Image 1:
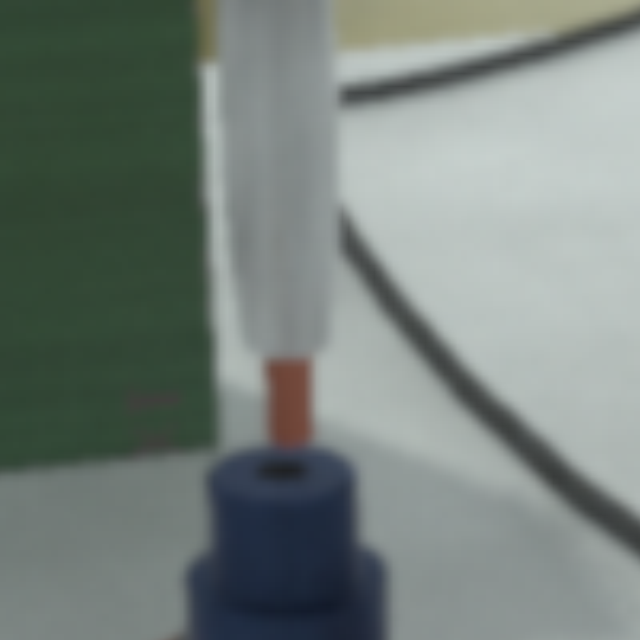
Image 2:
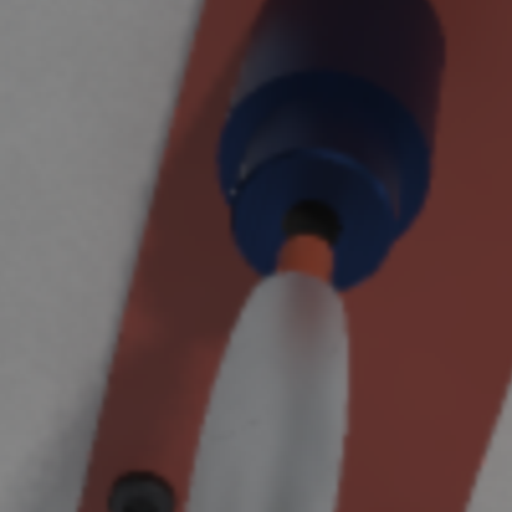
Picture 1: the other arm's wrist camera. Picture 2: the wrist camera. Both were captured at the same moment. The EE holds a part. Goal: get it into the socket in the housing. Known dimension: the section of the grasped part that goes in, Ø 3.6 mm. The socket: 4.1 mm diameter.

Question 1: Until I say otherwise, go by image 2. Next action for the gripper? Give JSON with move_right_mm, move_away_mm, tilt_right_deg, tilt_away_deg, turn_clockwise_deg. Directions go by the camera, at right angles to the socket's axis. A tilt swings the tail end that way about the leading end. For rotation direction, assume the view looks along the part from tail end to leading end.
{"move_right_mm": -0.1, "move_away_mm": -0.9, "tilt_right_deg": 0, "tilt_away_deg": 0, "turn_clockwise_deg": 0}
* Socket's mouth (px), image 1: [281, 470]
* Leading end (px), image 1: [290, 437]
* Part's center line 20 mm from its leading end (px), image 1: [281, 174]
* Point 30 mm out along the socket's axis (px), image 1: [265, 73]
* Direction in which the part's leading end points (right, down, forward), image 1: [0.04, 0.91, 0.41]
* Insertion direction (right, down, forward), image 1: [0.04, 0.91, 0.41]
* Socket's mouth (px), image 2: [311, 226]
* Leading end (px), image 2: [306, 257]
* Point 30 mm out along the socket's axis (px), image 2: [263, 484]
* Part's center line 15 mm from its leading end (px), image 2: [283, 380]
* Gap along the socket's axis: 3 mm
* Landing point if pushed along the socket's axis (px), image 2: [310, 237]
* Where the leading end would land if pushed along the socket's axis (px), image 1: [292, 472]
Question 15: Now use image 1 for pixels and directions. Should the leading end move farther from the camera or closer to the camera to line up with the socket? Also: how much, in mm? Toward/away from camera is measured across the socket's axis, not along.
0 mm
